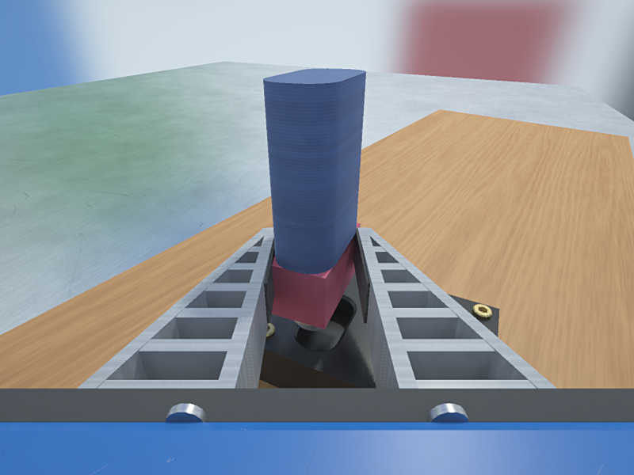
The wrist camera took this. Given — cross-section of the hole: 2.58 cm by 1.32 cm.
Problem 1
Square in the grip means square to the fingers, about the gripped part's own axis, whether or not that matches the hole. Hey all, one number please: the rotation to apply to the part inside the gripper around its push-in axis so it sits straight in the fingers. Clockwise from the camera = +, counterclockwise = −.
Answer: -22°
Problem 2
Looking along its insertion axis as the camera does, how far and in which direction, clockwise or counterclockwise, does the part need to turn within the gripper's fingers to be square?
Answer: It needs to turn 22° counterclockwise in the fingers.
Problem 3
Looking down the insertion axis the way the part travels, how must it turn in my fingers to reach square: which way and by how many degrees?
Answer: Counterclockwise, 22 degrees
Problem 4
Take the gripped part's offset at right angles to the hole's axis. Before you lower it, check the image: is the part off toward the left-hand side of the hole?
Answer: Yes
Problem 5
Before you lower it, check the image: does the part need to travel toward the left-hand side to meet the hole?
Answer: No
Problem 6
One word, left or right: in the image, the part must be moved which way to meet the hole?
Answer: right
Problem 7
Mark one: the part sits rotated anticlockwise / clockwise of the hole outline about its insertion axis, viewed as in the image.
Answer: anticlockwise
